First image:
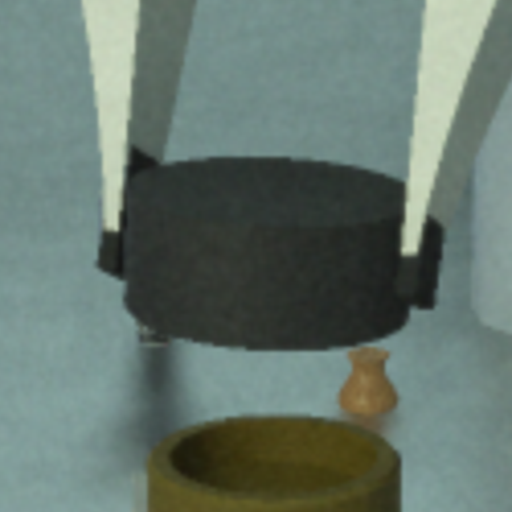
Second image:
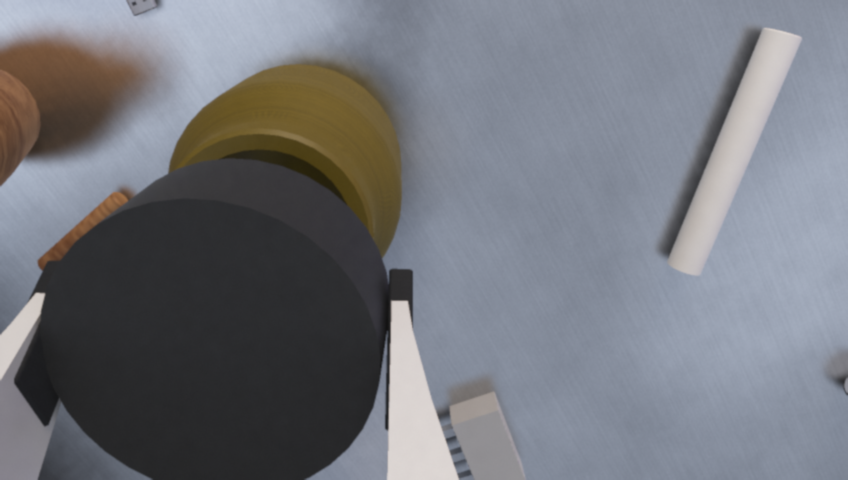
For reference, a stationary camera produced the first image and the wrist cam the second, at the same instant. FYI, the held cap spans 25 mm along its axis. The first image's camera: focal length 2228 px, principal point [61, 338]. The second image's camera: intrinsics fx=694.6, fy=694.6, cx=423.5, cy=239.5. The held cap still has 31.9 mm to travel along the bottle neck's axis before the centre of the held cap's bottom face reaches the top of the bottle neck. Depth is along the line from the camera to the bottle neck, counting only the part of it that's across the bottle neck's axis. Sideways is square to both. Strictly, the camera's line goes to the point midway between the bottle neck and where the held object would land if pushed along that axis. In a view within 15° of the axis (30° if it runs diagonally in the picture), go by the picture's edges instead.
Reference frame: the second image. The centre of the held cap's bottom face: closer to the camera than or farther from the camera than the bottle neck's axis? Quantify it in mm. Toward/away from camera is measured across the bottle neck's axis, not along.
1 mm farther
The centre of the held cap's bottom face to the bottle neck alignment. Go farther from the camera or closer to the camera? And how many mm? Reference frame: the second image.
1 mm closer
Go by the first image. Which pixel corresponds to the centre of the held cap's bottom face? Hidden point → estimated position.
[266, 307]
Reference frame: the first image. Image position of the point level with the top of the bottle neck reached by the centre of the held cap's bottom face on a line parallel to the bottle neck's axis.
[267, 451]
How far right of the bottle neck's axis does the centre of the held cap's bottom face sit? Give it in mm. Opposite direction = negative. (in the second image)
3
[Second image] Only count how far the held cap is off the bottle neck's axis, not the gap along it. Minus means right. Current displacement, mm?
-3 mm
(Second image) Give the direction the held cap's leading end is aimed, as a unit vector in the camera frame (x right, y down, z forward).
[0.02, -0.37, 0.93]
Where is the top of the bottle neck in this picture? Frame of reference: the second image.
[266, 236]
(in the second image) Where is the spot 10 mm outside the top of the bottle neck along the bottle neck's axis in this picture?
[258, 250]
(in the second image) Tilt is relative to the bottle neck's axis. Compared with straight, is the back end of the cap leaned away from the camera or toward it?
Away from the camera
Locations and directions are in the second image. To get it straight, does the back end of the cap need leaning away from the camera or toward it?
Toward the camera
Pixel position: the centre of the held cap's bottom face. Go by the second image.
[248, 296]
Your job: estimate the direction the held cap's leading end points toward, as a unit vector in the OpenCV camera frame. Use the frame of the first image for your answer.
[-0.02, 0.95, 0.30]
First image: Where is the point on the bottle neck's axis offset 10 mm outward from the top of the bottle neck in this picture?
[272, 410]
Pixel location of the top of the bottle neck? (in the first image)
[272, 455]
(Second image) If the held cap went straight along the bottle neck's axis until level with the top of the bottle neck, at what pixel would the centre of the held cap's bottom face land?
[273, 243]
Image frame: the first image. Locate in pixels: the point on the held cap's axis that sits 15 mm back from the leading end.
[269, 238]
